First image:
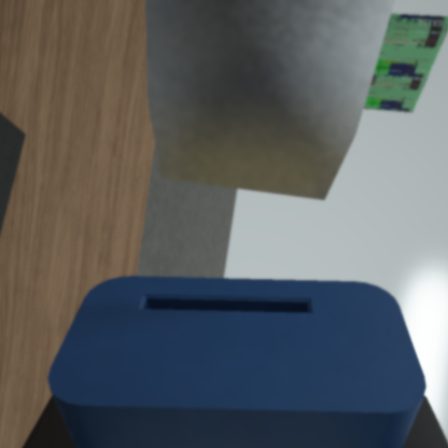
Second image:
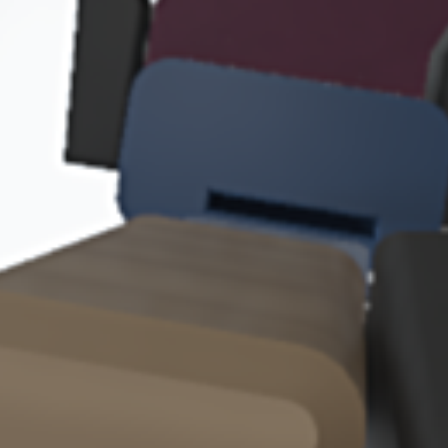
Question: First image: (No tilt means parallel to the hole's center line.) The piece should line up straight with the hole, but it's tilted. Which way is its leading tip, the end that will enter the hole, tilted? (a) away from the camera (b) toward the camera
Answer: a

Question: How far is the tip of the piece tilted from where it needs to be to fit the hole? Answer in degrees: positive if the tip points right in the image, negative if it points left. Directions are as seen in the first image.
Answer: -7°

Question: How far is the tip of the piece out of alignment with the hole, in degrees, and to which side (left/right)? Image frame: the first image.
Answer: 7 degrees, left

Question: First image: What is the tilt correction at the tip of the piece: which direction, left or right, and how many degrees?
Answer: Right, 7°

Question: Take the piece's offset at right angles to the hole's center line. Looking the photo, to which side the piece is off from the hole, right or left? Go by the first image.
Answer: Right

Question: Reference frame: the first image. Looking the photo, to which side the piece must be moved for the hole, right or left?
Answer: Left

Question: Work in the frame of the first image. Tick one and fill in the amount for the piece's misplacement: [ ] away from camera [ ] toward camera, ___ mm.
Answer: Away from camera, 0.7 mm
